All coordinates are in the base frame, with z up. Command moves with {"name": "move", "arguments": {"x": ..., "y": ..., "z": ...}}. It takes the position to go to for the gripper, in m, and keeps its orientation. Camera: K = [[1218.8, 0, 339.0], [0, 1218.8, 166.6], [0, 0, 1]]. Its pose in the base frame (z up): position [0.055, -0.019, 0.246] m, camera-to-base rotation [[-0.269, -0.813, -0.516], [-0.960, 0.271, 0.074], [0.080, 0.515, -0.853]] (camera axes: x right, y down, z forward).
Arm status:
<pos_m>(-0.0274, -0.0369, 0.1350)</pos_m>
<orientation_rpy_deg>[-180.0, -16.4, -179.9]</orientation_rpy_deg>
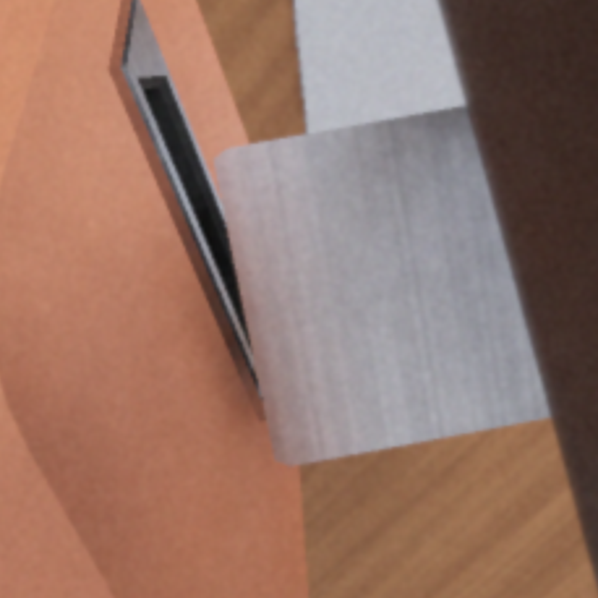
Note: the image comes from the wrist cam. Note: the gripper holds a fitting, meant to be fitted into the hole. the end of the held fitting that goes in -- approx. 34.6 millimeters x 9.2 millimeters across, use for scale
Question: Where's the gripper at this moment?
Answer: (-0.0274, -0.0369, 0.1350)
